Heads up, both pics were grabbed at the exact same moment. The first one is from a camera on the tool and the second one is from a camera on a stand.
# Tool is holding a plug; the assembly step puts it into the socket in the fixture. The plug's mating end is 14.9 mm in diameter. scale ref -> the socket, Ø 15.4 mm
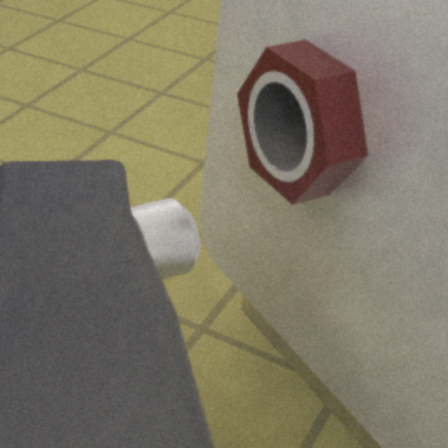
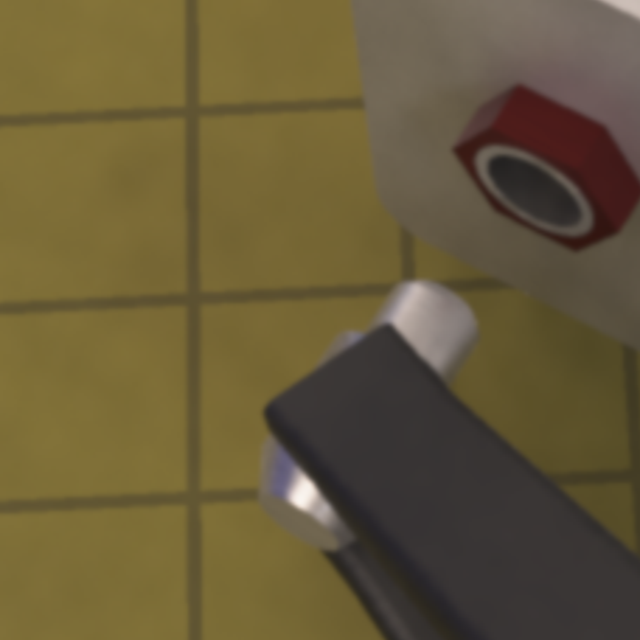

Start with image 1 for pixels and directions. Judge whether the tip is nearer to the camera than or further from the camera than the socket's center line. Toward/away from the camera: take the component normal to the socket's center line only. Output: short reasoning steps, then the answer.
Image 1: tip at (186, 233), socket at (279, 127)
Image 2: tip at (444, 303), socket at (534, 191)
Let g be the gap along the axis, d the offset away from image 1's camera, and s the offset downward in image 1
s ≈ 14.5 mm
In image 1 it looks 21.0 mm out along the axis: 0.84 g + 0.55 d - 0.03 s = 21.0
In image 2 it looks -2.1 mm across the axis (right is positive): -0.59 d + 0.81 s = -2.1
Solving: g = 10.2 mm, d = 23.5 mm
So: Further
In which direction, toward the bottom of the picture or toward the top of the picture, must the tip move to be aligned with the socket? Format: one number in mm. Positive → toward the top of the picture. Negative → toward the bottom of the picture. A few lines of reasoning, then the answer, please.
Tip at (186, 233), socket at (279, 127)
Gap along the axis ≈ 10.4 mm
Pushed straight in, it lands at (232, 221)
Its miss has a component of 79.1 px toward the bottom of the picture
Scale that way ≈ 5.46 px/mm
Offset = 79.1 / 5.46 = 14.5 mm
So: +14.5
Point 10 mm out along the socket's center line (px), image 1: (228, 139)
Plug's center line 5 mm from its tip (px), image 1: (163, 239)
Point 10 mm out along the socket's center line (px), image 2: (498, 246)
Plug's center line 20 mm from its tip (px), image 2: (373, 409)
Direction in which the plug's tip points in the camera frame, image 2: [0.51, -0.81, 0.30]
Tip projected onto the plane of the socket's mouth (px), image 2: (479, 249)
